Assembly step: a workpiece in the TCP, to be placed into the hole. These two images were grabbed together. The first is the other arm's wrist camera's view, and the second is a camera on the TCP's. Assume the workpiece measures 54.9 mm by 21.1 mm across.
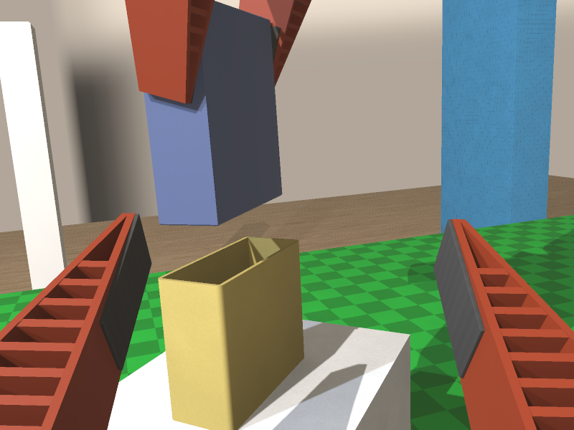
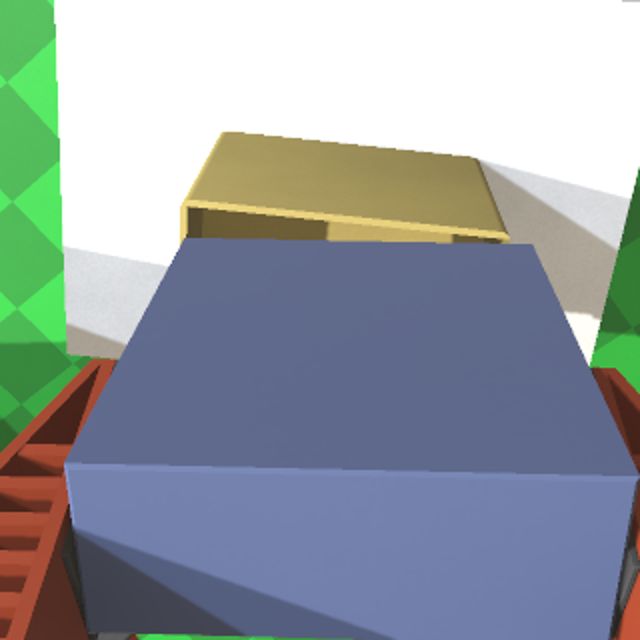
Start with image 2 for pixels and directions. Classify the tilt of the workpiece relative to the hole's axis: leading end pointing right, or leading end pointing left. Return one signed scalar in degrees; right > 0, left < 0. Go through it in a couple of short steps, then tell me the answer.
Leading end at (356, 301)
50 mm back along its center line: (351, 468)
If it were straight, that would be at (353, 474)
The difference has a component of 2.6 px left
At about 8.63 px/mm, that's 2.6 / 8.63 = 0.3 mm
Its tail end leans asin(0.3 / 50) = 0° that way
Final answer: 0
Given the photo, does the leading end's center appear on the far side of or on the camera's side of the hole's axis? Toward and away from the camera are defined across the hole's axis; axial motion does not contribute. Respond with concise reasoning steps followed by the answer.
Image 2: leading end at (356, 301), hole at (339, 280)
Image 1: leading end at (227, 208), hole at (235, 257)
Let g be the gap along the axis, d the offset away from image 2's camera, and s the offset to the right in image 2
s ≈ 3.0 mm
In image 2 it looks 3.3 mm out along the axis: 0.38 g + 0.92 d - 0.02 s = 3.3
In image 1 it looks 17.6 mm out along the axis: 0.96 g - 0.13 d + 0.24 s = 17.6
Solving: g = 17.1 mm, d = -3.4 mm
Final answer: Camera's side
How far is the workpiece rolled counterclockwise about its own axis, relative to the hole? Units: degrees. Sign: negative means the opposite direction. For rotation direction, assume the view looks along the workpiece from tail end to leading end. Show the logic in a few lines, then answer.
Across its leading end, its midline runs from (191, 298) to (523, 305)
Matched to the hole, that would run from (191, 284) to (520, 318)
So it's rolled about 5° counterclockwise
Final answer: 5
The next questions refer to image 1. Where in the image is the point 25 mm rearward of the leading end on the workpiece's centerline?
(221, 138)
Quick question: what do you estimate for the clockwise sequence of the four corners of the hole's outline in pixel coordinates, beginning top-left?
(161, 278), (247, 237), (296, 240), (219, 284)
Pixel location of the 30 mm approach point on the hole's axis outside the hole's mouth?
(229, 174)
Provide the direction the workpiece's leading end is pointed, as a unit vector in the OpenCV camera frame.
[0.07, 0.98, 0.20]
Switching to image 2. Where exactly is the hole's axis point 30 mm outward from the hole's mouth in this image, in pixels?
(335, 355)
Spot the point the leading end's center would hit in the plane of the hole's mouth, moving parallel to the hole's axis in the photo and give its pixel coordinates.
(357, 263)
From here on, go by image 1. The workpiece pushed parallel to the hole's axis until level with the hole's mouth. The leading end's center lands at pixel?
(231, 254)
